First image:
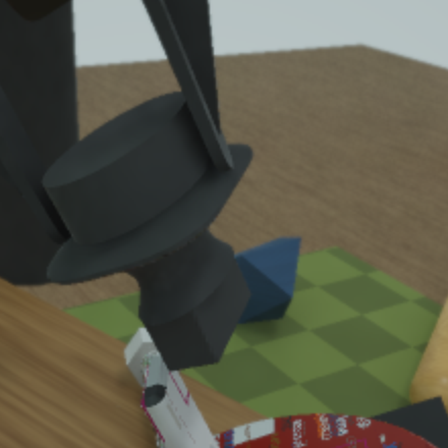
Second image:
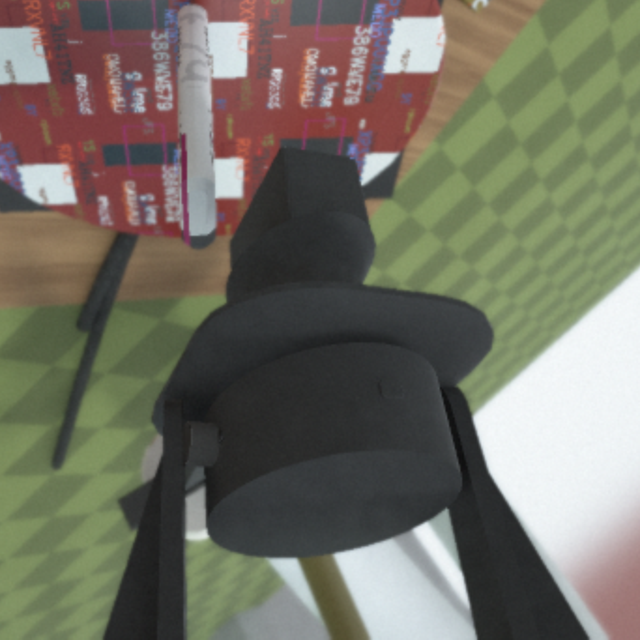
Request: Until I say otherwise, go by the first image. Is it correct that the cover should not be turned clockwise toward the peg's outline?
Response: Yes

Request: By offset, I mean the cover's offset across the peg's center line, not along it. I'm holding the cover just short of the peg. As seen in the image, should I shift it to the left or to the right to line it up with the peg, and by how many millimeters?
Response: To the left, 19.1 mm

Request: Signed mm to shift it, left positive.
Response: 19.1 mm

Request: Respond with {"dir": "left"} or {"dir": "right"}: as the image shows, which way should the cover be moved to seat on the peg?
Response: {"dir": "left"}

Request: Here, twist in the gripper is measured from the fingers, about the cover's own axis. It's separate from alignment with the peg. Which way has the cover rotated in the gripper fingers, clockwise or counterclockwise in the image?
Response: Clockwise

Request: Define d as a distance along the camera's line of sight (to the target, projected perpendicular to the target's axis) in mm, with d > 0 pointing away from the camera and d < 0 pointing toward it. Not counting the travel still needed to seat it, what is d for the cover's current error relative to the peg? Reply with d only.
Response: 2.0

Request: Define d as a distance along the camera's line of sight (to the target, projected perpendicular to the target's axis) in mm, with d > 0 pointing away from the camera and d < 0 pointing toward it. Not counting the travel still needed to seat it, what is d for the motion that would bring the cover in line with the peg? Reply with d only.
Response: -2.0

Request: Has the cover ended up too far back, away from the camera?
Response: Yes
